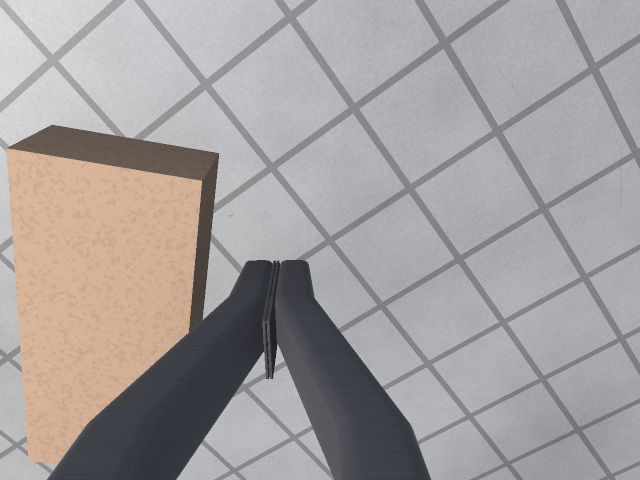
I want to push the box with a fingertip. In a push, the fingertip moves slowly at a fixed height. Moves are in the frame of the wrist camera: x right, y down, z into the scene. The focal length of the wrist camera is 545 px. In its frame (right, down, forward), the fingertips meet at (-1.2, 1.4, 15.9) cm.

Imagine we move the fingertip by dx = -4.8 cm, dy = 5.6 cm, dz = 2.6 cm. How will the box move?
It slides, and turns clockwise by about 20° (seen from above).

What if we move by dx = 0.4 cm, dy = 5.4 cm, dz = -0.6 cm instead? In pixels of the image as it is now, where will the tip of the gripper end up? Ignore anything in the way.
(288, 478)

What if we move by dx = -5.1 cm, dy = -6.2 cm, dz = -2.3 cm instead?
(66, 47)
